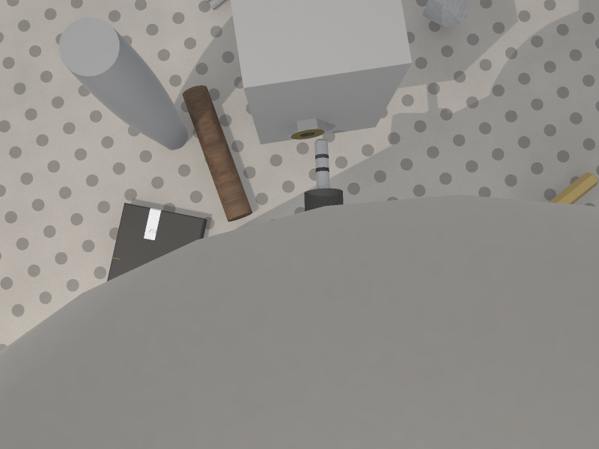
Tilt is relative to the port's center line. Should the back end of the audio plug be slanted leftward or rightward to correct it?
It should be slanted rightward.
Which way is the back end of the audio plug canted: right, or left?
It's canted left.
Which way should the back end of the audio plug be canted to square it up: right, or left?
It should be canted right.
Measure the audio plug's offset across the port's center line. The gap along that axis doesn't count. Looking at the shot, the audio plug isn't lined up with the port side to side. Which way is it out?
Right
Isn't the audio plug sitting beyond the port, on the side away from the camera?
Yes
